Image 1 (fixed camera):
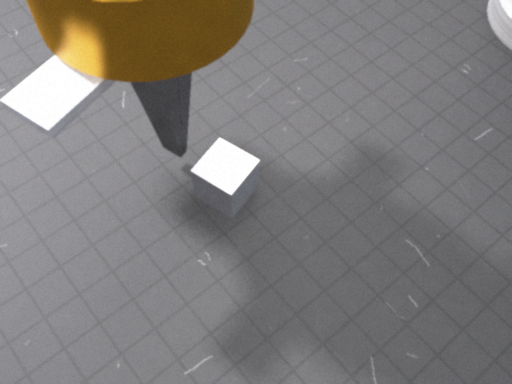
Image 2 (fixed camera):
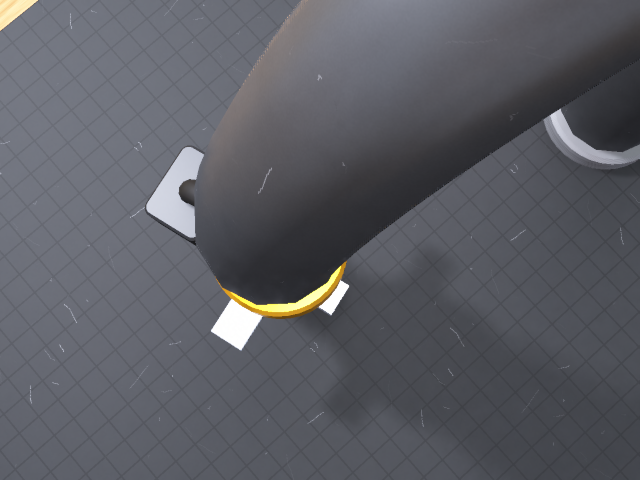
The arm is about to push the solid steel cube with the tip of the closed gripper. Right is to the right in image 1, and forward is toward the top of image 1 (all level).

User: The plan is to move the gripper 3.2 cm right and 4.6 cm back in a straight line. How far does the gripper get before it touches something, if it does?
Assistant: About 1.5 cm
